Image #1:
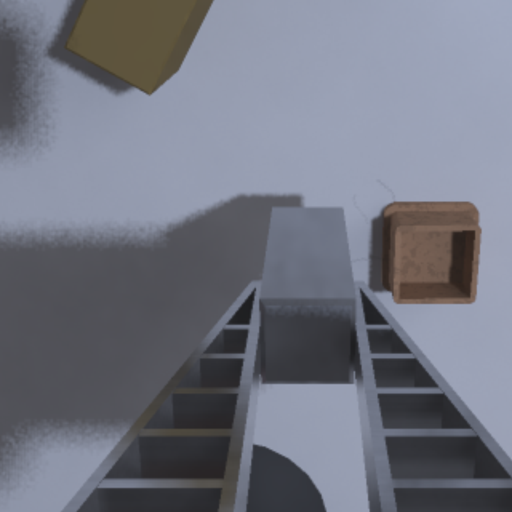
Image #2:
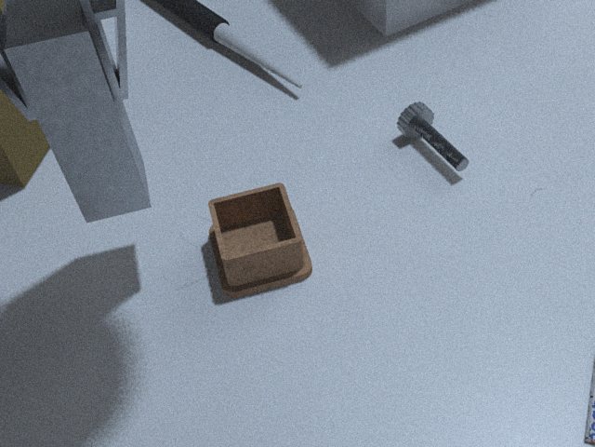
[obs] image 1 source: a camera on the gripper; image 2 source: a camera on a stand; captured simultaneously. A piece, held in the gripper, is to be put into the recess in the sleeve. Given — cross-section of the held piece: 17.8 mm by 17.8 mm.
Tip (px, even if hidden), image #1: (307, 239)
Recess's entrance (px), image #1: (436, 265)
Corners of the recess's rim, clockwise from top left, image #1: (401, 231), (475, 230), (470, 298), (399, 298)
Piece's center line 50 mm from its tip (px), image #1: (307, 322)
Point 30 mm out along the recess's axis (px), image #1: (455, 310)
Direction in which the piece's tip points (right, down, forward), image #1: [0.00, -0.37, 0.93]
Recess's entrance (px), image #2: (253, 220)
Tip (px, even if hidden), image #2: (116, 193)
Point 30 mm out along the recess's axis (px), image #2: (239, 146)
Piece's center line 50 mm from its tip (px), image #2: (58, 49)
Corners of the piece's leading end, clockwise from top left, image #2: (86, 180), (141, 167), (148, 207), (90, 221)
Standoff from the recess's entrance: 11.6 mm
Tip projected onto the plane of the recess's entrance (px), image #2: (127, 219)
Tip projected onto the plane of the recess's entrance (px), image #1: (307, 225)
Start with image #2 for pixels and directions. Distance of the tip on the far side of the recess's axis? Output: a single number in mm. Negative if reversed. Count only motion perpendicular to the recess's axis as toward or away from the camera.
+13.6
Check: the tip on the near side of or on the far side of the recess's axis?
Far side
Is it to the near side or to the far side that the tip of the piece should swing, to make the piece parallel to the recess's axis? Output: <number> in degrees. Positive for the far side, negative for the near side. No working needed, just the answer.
0
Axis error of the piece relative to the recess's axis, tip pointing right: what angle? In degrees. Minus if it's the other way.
0
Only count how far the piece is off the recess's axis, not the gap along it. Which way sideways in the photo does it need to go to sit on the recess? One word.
right
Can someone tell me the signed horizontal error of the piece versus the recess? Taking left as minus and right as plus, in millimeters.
-34.6 mm
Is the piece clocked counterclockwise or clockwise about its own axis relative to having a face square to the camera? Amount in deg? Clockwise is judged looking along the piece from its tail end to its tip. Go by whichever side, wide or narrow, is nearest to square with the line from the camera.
Clockwise, 10 degrees
